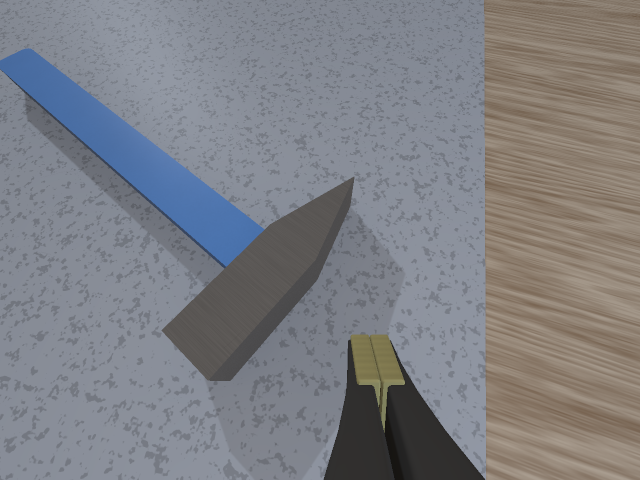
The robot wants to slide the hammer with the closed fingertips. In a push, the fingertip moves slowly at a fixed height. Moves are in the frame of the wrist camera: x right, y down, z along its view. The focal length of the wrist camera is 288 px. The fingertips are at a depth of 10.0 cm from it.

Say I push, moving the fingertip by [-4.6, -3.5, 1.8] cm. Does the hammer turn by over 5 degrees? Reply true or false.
false
